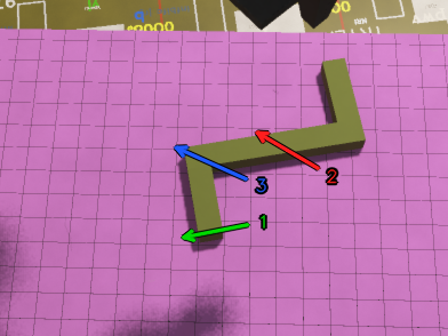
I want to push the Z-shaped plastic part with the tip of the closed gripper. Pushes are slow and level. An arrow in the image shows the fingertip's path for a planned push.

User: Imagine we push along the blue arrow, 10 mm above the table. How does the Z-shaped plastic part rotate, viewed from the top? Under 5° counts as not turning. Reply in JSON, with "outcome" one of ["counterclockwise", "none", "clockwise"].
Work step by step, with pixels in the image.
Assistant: The push goes from [246, 179] to [176, 147].
In the image, it goes mostly left.
The center of mass is at [274, 147].
The push's line passes below the center of mass.
Pushing left, below the center of mass, turns it clockwise.
Answer: {"outcome": "clockwise"}
